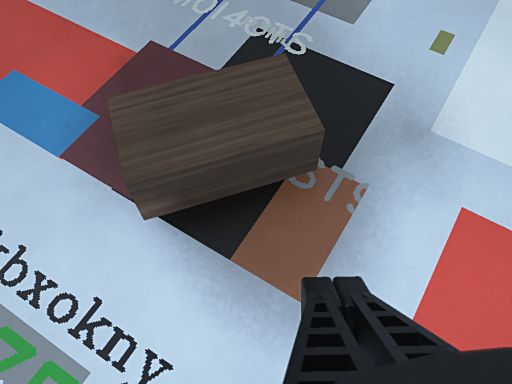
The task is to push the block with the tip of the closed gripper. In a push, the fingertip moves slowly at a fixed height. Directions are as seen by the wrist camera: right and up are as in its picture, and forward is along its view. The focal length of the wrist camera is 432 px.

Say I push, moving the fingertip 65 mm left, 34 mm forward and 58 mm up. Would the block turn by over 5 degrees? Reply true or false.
true

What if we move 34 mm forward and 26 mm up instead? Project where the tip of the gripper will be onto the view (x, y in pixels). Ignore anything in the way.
[315, 208]
